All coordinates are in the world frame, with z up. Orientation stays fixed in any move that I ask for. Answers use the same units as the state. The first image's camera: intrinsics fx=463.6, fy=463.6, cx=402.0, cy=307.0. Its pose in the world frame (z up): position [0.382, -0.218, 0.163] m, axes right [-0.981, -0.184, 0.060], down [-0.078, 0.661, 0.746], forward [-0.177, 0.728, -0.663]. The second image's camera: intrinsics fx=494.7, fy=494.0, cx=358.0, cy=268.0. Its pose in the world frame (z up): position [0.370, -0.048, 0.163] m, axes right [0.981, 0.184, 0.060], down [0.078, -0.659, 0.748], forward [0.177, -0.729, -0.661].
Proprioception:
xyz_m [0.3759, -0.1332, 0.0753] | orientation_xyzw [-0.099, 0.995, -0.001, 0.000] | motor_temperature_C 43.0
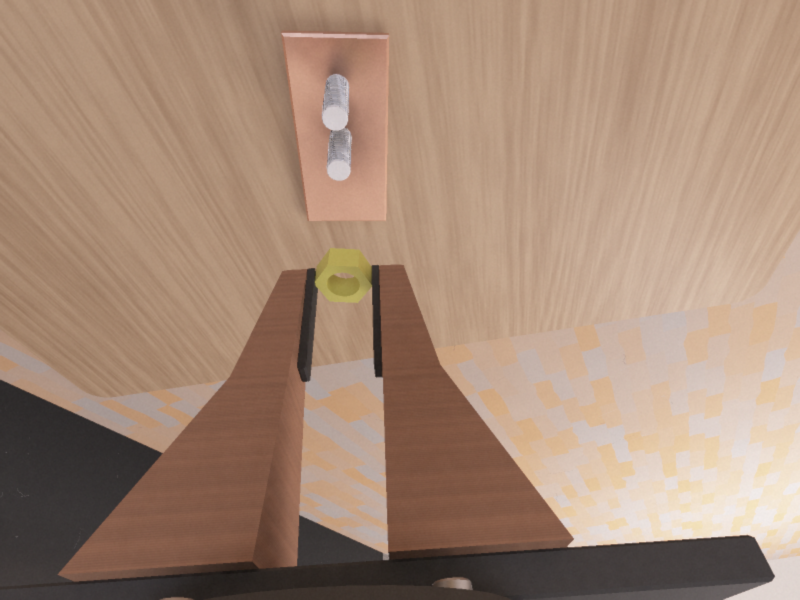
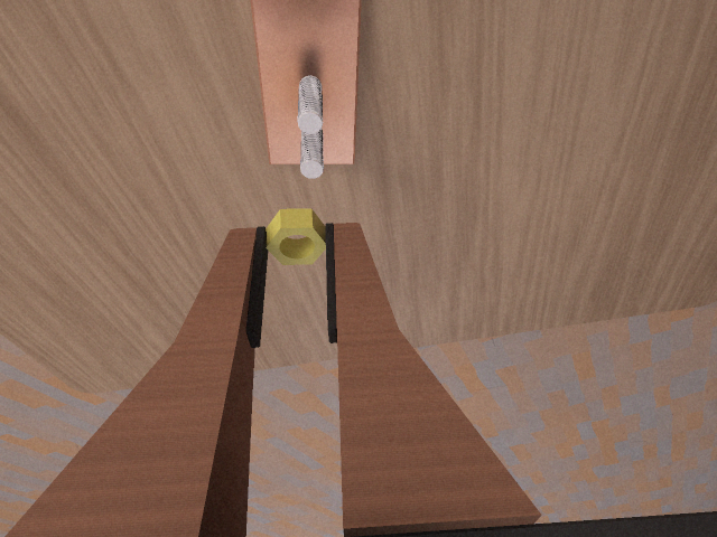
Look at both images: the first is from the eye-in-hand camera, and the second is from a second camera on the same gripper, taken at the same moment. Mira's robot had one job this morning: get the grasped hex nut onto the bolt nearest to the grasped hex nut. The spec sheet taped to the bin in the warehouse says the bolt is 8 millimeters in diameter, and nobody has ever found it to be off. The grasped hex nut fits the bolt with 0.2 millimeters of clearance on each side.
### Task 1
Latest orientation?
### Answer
[-0.099, 0.995, -0.001, 0.000]

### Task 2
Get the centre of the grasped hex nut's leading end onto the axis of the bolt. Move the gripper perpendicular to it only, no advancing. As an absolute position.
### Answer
[0.3791, -0.1325, 0.0753]
